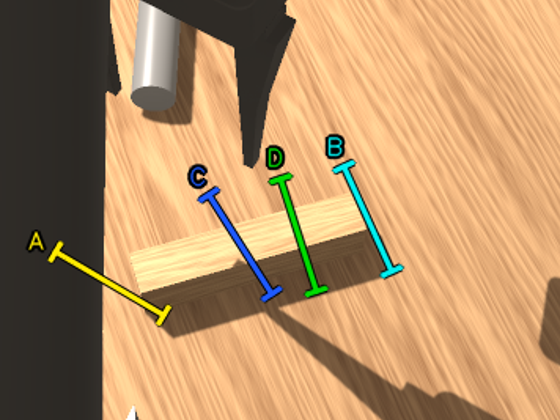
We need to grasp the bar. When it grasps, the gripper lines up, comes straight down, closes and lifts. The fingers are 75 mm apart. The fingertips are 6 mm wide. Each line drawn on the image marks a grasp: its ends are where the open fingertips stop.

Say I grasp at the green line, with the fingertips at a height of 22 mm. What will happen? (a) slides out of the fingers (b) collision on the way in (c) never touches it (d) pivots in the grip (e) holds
e
